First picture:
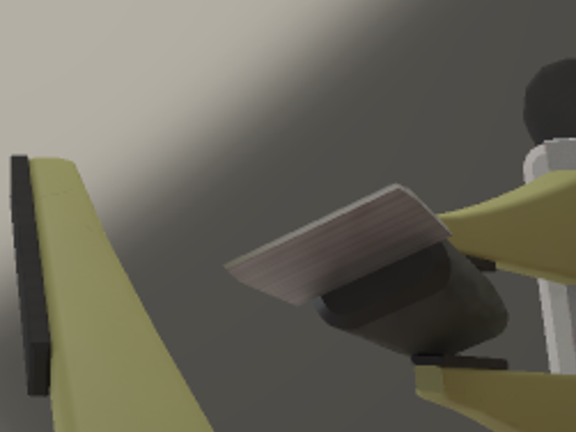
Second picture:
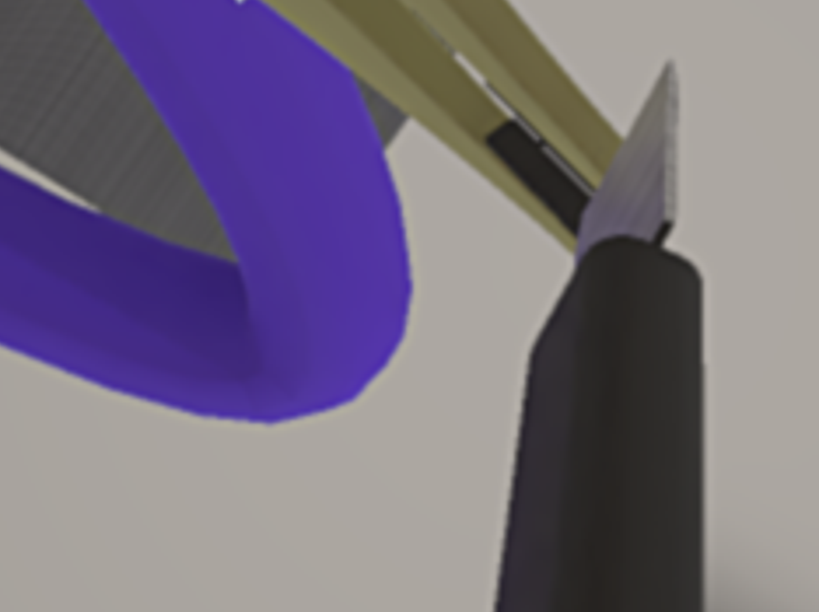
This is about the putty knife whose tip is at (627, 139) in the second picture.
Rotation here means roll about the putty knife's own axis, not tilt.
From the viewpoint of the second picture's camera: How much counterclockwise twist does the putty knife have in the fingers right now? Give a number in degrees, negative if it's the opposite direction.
-25
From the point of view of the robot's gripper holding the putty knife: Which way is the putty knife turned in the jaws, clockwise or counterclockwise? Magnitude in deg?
25° clockwise
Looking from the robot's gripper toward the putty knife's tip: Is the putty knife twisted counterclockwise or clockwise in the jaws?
clockwise
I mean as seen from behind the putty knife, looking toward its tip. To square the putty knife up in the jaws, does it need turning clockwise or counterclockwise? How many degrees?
25° counterclockwise
